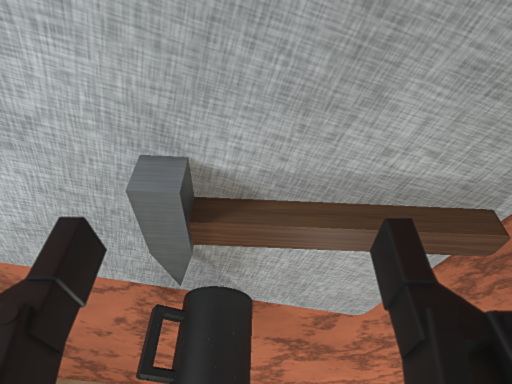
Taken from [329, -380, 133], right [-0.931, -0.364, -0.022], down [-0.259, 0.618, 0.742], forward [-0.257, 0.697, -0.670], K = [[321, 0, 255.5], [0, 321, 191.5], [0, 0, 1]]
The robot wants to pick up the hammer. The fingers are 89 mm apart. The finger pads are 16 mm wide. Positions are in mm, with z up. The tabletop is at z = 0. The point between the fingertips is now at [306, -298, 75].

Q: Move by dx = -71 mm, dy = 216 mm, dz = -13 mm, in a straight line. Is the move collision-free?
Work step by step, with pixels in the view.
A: Path of the gripper's tip: [234, 234] to [234, 370]
Height above the table: 75 mm to 62 mm
After 193 mm, a finger hits the mug at [180, 365].
Answer: No.

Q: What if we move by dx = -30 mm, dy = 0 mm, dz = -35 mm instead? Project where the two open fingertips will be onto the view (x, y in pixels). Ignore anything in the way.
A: [202, 180] and [417, 180]

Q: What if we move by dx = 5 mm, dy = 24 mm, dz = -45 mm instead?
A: [119, 179] and [311, 179]

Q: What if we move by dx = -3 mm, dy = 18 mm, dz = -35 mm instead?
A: [132, 191] and [336, 191]

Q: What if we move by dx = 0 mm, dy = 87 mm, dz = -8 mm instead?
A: [99, 307] and [268, 309]

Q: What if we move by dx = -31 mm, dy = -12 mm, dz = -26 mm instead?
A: [208, 179] and [449, 179]

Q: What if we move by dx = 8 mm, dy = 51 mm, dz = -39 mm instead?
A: [106, 219] and [281, 219]

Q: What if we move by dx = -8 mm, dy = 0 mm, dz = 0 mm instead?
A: [124, 239] and [397, 241]
